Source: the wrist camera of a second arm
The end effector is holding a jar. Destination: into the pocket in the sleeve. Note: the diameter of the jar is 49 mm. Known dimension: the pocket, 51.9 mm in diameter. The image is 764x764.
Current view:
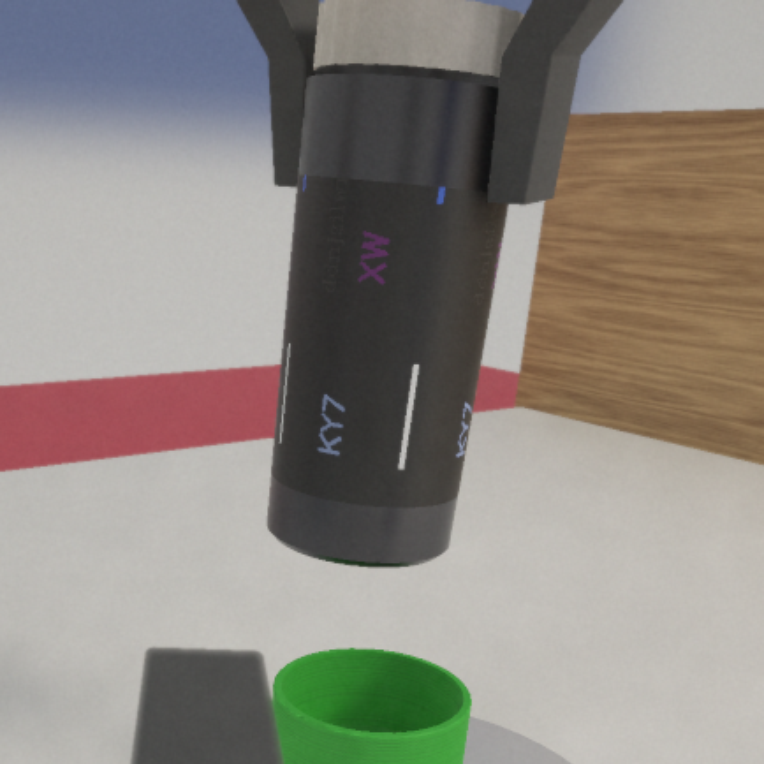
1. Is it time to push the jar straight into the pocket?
Not yet. Tilt the jar's upper end 3 degrees left, pivoting on its leading end. Move the jar 7.9 mm right. Then guide it straight in.
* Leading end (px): (356, 538)
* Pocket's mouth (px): (371, 688)
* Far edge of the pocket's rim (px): (374, 651)
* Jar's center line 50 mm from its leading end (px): (382, 344)
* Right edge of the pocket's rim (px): (463, 696)
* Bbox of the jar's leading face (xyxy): [273, 513, 440, 567]
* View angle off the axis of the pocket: 64 degrees
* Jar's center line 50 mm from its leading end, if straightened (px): (373, 344)
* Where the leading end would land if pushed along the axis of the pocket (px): (344, 684)
